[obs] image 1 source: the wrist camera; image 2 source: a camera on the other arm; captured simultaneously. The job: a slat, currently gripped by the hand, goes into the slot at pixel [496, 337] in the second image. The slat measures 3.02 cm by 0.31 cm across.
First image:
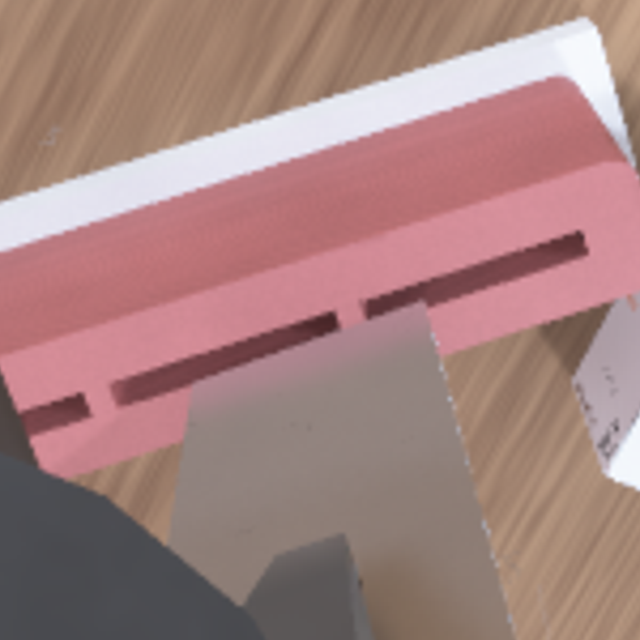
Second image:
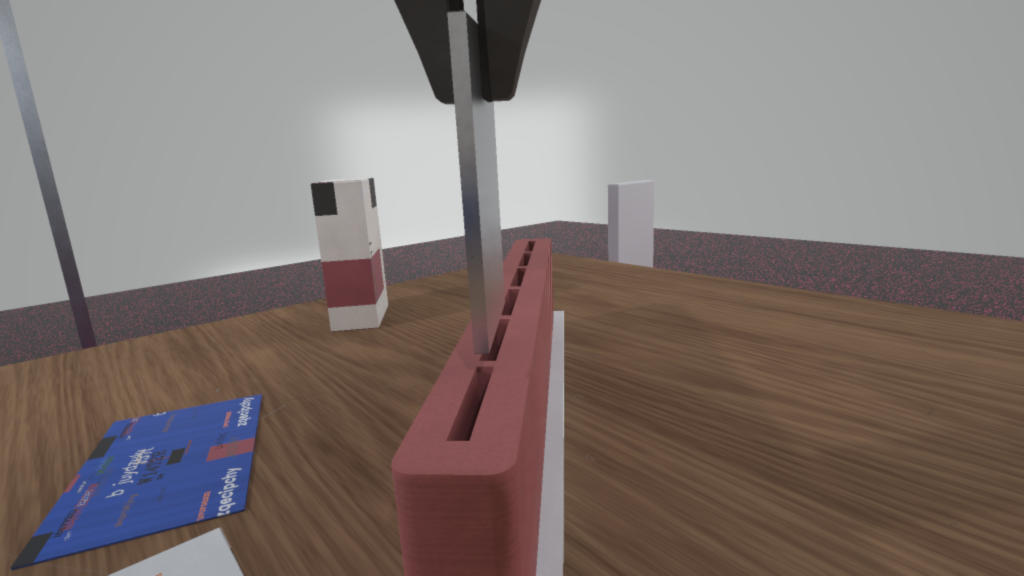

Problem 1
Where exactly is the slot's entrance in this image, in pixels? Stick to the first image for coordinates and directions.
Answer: (226, 359)
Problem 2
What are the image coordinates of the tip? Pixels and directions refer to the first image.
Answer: (313, 351)
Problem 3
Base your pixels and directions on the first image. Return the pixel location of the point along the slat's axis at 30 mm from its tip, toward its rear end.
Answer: (319, 491)
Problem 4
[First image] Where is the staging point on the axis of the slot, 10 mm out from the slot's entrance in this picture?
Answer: (217, 400)
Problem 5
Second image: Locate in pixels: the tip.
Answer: (491, 325)
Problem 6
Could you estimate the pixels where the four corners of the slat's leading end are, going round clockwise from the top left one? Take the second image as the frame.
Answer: (493, 303), (505, 303), (489, 354), (474, 354)
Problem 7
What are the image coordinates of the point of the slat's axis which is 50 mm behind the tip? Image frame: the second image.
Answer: (475, 90)
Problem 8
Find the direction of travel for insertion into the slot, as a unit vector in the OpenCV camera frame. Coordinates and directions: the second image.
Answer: [0.05, 0.97, 0.24]
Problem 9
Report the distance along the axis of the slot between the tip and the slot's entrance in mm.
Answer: 7.2 mm
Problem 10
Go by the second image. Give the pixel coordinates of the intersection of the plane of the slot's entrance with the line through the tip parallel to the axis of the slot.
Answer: (493, 355)
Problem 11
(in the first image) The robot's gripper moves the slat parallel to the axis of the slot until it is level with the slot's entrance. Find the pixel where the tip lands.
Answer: (315, 323)
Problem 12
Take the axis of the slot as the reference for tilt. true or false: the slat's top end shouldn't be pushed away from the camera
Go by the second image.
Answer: false
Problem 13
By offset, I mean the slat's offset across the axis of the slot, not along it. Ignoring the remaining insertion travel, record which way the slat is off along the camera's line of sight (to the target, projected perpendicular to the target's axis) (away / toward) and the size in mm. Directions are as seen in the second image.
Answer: Toward, 12.5 mm
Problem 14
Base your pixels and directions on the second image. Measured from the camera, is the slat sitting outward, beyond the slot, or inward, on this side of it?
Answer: Inward
